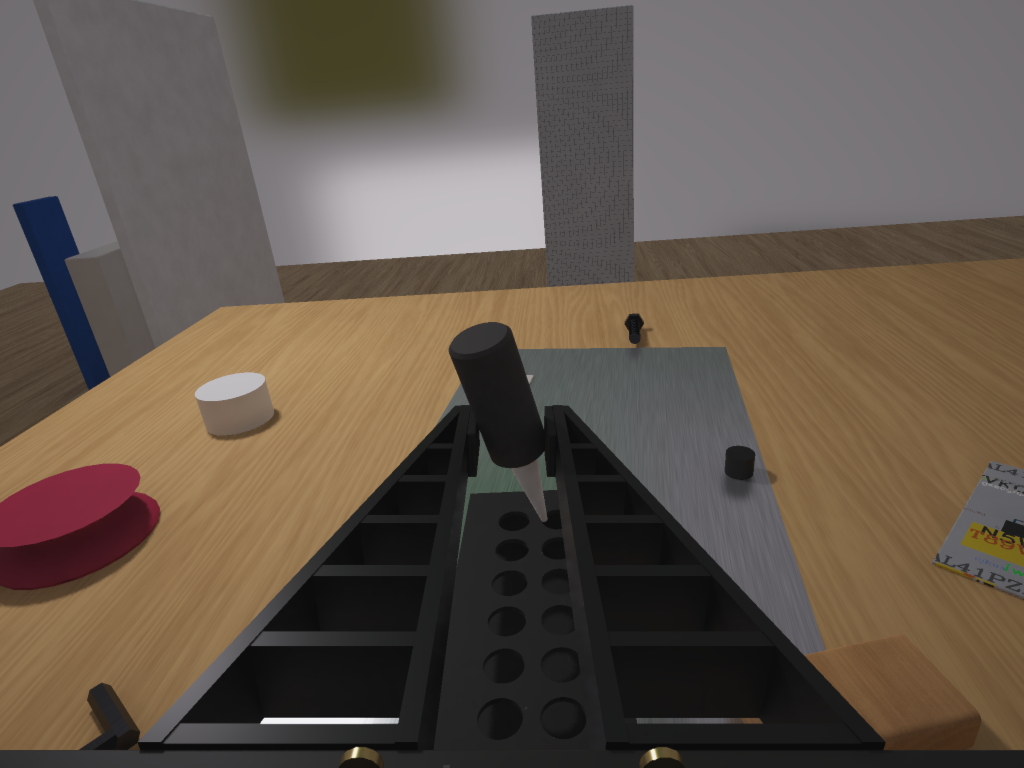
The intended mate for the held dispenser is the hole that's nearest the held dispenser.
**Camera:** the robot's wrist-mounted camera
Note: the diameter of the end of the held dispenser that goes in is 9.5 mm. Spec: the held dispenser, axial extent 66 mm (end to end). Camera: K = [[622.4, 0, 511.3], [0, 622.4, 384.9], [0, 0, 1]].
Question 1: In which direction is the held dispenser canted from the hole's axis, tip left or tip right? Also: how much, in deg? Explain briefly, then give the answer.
Tip at [544, 519]
50 mm back along its center line: [497, 389]
If it were straight, that would be at [532, 370]
The difference has a component of 36.0 px left
At about 3.72 px/mm, that's 36.0 / 3.72 = 9.7 mm
Its rear end leans asin(9.7 / 50) = 11° that way, so its tip points right
Answer: 11° right

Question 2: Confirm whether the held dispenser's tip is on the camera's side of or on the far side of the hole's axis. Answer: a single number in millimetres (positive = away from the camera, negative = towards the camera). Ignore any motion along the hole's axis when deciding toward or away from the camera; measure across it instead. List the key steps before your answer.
Tip at [544, 519], hole at [561, 664]
Gap along the axis ≈ 58.7 mm
Pushed straight in, it lands at [555, 656]
Its miss has a component of 7.9 px away from the camera
Scale that way ≈ 2.4 px/mm
Offset = 7.9 / 2.4 = 3.3 mm
Answer: 3.3

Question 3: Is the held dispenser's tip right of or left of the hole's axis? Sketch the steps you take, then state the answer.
Tip at [544, 519], hole at [561, 664]
Gap along the axis ≈ 58.7 mm
Pushed straight in, it lands at [555, 656]
Its miss has a component of 6.2 px left
Scale that way ≈ 2.91 px/mm
Offset = 6.2 / 2.91 = 2.1 mm
Answer: Left

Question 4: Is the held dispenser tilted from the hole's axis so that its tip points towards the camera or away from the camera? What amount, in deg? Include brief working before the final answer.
If it were straight, the held dispenser would be seen about 53° from end-on
It's seen about 46° from end-on
Its rear end leans 53 - 46 = 7° towards the camera, so its tip points away from the camera
Answer: 7° away

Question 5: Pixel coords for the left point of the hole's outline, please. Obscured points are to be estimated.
[540, 665]

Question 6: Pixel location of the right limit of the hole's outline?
[583, 663]

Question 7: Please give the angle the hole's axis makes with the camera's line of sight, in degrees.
41

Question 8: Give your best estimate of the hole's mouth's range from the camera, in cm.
23.4 cm

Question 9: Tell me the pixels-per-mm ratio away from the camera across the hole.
2.4

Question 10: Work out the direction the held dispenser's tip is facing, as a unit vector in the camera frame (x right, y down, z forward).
[0.28, 0.80, 0.53]
